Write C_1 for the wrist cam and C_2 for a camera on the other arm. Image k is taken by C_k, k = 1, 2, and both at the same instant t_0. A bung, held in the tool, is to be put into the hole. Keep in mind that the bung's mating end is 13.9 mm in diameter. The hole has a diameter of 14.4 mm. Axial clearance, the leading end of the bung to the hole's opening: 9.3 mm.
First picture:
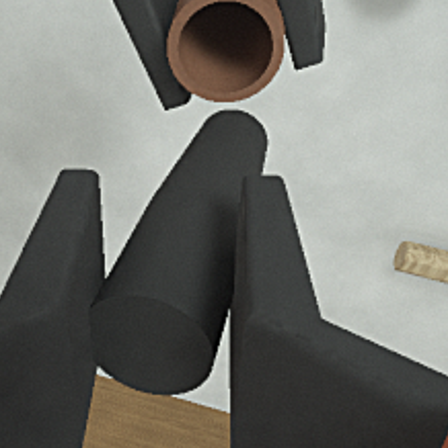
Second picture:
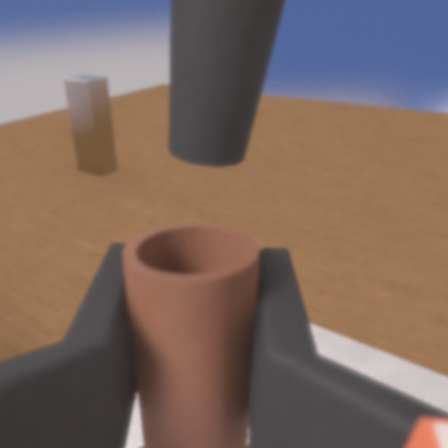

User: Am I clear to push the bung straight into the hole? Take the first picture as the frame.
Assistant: Not yet. Tilt the bung's tail end 9 deg right, pivoting on its tip. Move the bung 2.9 mm left and 10.4 mm toward the camera. Then guide it straight in.
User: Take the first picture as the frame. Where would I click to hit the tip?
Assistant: (233, 141)
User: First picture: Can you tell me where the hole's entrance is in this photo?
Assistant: (225, 48)
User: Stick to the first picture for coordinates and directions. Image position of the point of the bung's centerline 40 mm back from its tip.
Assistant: (160, 312)
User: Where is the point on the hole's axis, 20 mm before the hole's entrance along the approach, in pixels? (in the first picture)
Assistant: (216, 109)
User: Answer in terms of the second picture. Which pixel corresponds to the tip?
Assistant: (206, 152)
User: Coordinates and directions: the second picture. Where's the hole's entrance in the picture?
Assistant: (190, 248)
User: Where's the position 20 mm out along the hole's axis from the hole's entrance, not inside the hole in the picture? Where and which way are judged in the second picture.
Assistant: (186, 77)
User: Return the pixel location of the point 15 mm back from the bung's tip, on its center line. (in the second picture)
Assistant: (224, 22)
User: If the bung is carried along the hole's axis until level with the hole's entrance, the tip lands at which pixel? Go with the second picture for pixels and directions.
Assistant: (206, 217)
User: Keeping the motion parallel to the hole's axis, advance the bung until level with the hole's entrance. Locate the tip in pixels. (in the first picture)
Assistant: (235, 112)
